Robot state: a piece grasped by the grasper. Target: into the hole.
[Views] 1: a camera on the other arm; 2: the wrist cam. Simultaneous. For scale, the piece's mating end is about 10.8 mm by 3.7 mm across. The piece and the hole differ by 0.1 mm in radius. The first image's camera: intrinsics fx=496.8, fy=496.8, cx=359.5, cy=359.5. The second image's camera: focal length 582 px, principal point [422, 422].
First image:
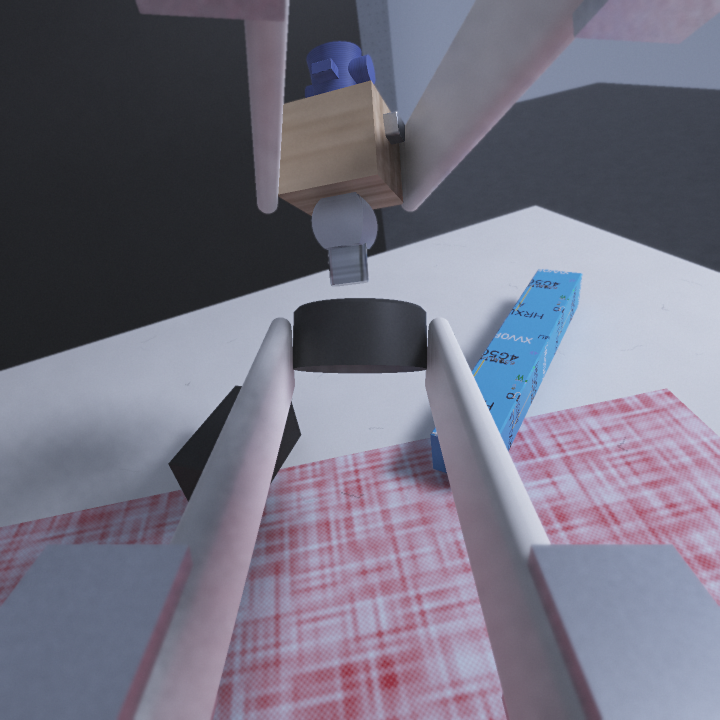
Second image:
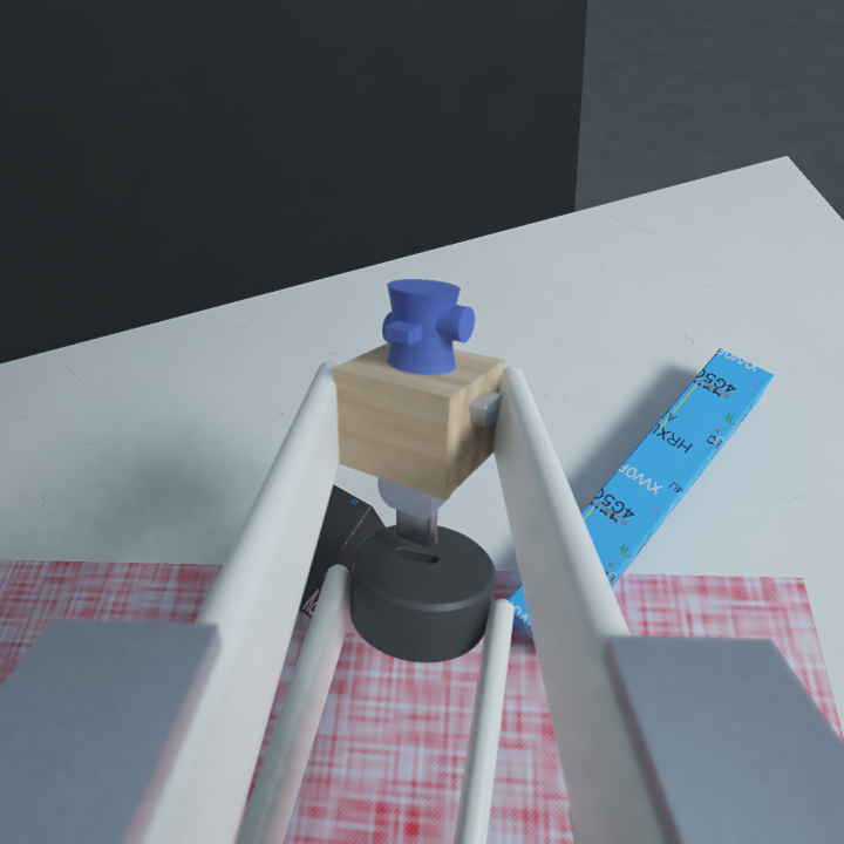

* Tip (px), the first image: [349, 284]
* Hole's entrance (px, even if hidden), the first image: [350, 311]
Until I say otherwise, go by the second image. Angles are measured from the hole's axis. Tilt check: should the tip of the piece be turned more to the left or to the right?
left
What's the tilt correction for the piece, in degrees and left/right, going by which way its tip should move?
4.5° left
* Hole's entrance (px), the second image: [416, 555]
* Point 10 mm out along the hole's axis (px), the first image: [350, 275]
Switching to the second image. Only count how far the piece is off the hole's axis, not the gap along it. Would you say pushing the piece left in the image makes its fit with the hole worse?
Yes
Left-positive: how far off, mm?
0.6 mm
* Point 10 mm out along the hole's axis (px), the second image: [420, 520]
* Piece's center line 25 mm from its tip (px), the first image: [343, 190]
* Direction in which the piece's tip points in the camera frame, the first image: [0.07, 1.00, 0.00]
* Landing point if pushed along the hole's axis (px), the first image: [349, 309]
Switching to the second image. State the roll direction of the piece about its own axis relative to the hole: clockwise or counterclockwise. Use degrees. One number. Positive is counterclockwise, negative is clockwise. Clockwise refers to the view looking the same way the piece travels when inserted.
-19.9
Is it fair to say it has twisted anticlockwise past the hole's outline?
No
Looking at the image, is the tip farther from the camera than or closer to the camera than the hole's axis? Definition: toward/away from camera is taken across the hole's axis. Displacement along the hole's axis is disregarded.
Closer
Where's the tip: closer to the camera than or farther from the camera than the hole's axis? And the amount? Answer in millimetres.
3.0 mm closer
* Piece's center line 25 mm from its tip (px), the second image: [418, 447]
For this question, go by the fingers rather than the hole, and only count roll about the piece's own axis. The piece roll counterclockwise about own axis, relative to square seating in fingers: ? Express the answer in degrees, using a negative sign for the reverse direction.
-30.2
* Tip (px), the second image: [415, 538]
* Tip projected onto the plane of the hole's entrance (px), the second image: [413, 561]
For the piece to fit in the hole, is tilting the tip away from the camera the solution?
No
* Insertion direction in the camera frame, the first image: [0.00, 1.00, -0.08]
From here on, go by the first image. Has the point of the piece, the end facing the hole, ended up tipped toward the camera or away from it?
Away from it
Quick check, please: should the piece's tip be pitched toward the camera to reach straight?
Yes
